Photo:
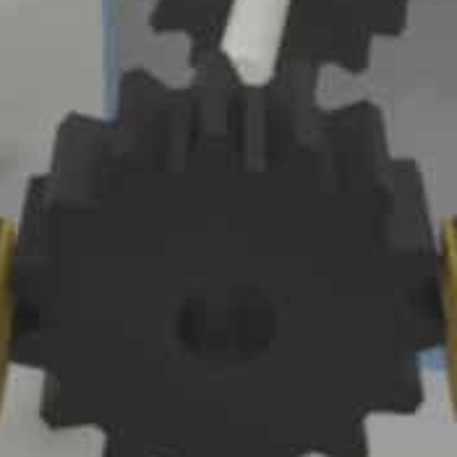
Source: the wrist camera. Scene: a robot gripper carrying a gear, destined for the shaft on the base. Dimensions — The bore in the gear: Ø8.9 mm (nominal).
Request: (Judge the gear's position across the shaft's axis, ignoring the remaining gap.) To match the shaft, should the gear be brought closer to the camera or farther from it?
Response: Farther
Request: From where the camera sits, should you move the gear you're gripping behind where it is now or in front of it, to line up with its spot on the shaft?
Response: Behind
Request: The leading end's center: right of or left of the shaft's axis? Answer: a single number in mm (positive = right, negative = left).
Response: +2.5
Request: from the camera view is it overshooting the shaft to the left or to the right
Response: to the right
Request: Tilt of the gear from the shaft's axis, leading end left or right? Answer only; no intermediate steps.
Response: left
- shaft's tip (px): [241, 75]
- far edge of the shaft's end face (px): [237, 94]
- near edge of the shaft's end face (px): [246, 57]
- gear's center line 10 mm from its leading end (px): [226, 292]
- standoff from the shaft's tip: 32.5 mm
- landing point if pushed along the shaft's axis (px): [264, 74]
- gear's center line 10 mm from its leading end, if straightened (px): [211, 289]
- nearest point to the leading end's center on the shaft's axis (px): [199, 230]
